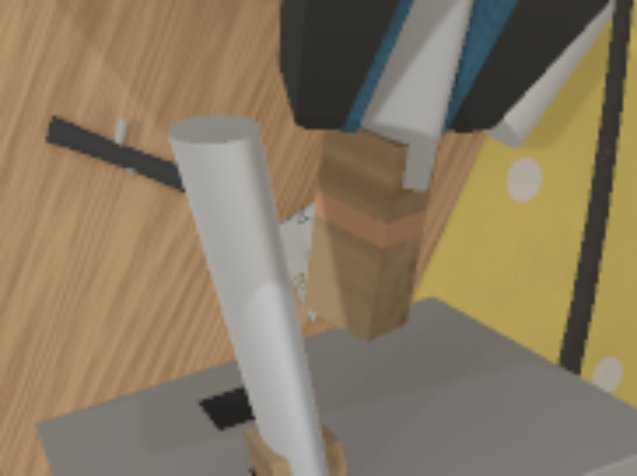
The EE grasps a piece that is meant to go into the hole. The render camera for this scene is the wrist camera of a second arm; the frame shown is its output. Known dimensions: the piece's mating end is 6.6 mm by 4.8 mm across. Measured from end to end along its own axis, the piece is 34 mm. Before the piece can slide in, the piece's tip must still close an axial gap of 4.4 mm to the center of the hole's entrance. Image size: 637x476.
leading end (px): (355, 317)
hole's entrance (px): (240, 405)
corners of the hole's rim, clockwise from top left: (197, 401), (259, 381), (285, 408), (219, 431)
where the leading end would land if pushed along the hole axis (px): (365, 368)
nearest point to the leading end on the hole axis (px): (225, 353)
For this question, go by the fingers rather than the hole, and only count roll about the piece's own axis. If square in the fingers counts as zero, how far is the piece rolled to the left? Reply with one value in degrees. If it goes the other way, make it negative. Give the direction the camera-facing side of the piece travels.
-28
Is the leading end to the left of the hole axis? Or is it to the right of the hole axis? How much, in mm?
10 mm right
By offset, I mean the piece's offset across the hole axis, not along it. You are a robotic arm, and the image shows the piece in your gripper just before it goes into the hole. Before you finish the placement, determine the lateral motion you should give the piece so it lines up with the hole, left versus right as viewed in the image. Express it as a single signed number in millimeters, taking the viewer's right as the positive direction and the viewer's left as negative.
-10 mm
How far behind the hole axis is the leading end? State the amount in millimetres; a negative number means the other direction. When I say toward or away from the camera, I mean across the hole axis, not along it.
+2
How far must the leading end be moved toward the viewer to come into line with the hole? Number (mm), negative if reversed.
+2
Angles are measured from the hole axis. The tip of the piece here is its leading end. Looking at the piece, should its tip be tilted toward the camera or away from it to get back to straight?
toward
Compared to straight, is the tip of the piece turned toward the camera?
No
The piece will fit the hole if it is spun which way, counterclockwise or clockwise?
clockwise
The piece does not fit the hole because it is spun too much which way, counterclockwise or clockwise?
counterclockwise
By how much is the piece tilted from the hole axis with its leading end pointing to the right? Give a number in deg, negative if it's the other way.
-18
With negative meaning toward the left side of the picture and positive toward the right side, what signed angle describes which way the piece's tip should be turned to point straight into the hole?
+18°
